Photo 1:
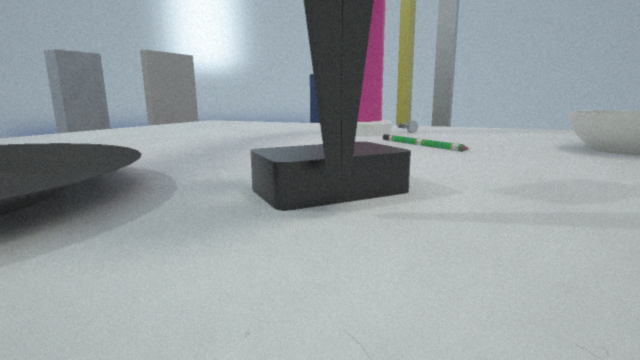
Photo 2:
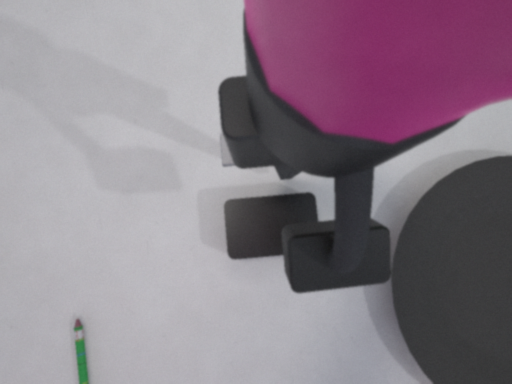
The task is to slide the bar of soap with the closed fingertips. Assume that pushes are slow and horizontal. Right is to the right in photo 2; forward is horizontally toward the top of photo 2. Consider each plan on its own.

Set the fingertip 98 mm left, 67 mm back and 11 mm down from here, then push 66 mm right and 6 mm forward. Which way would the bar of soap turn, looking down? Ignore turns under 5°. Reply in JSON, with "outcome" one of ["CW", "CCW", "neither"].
{"outcome": "CCW"}

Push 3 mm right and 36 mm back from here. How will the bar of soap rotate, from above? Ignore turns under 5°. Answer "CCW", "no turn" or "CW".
CW

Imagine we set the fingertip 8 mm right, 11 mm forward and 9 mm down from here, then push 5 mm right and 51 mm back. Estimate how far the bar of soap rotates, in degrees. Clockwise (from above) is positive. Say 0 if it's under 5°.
22

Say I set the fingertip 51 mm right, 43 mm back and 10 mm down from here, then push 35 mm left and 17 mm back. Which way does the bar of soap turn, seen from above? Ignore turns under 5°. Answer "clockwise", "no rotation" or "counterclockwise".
clockwise

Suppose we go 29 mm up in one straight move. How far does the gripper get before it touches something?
All the way

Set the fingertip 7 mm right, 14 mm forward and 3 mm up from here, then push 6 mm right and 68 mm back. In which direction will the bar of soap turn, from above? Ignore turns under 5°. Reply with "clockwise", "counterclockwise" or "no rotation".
clockwise
